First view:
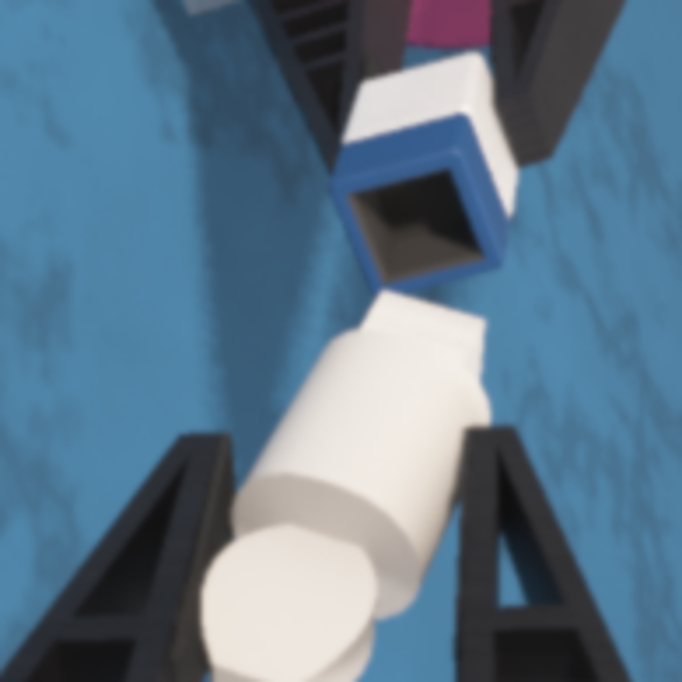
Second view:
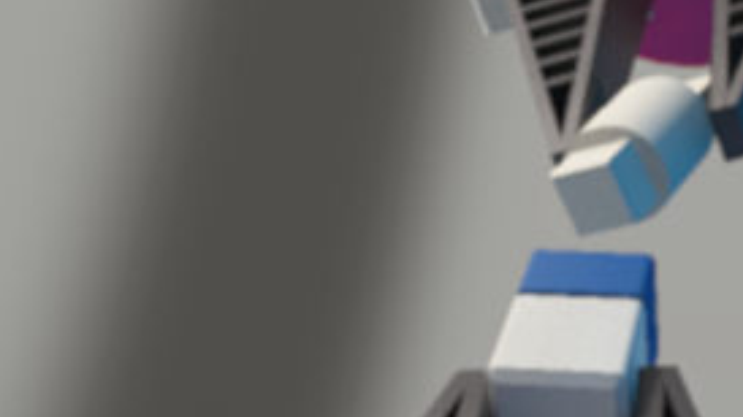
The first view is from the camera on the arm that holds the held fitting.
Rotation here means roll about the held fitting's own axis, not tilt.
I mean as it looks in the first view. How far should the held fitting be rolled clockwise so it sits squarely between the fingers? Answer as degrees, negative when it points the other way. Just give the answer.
-6.0
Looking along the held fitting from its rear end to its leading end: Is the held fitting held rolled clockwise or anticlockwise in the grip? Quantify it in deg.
clockwise, 6.0°
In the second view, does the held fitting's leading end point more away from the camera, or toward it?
toward
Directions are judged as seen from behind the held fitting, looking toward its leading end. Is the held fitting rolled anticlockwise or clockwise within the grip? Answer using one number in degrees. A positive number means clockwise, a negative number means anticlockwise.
6.0
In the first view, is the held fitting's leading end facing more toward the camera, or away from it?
away
